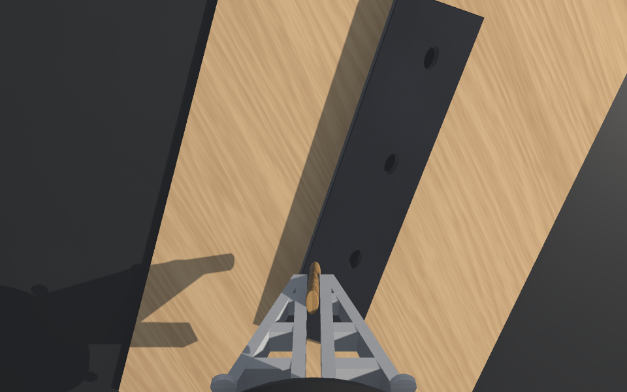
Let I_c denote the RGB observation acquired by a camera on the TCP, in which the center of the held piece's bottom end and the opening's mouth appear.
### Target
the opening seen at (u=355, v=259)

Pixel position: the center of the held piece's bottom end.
(315, 271)

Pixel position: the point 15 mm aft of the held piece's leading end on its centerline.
(313, 287)

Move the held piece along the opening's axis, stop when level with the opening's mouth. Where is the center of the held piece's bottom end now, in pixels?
(316, 253)

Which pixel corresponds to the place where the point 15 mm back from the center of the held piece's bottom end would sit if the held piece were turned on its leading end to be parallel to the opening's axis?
(314, 291)

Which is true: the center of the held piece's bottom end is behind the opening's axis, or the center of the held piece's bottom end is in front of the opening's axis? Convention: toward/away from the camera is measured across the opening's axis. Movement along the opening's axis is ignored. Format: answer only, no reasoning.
In front

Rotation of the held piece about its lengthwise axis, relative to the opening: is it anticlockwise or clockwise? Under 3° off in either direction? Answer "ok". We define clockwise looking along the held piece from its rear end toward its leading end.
Anticlockwise

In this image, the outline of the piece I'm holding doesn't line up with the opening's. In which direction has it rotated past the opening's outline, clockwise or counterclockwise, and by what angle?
Counterclockwise, 18°.

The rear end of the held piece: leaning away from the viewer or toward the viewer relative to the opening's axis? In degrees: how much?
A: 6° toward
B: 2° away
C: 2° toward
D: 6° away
A

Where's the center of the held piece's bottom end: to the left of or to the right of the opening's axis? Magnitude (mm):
15 mm left

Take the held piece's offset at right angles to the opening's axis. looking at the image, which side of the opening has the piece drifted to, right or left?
left
